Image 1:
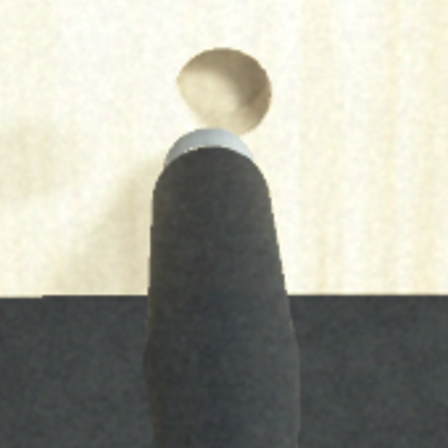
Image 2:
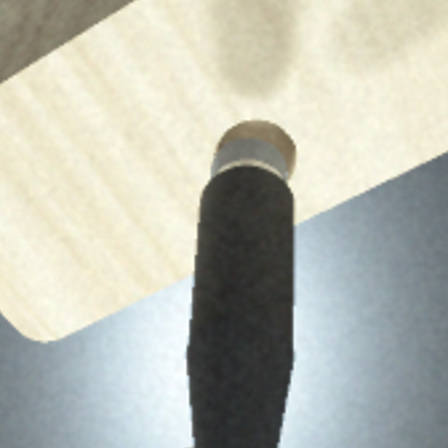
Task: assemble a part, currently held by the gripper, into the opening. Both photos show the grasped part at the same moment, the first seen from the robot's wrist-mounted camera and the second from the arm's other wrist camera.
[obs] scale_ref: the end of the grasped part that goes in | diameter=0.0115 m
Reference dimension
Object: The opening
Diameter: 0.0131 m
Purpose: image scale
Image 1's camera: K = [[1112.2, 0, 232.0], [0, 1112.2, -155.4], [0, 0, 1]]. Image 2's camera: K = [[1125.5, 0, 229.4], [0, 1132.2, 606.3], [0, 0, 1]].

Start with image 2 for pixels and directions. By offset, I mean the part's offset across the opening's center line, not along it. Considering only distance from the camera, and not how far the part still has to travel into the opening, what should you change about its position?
Move it farther from the camera

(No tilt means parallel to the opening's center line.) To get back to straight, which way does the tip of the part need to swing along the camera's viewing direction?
Away from the camera

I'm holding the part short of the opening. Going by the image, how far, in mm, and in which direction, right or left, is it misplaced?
1.1 mm, left

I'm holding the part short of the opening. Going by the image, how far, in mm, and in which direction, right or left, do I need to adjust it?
1.1 mm, right
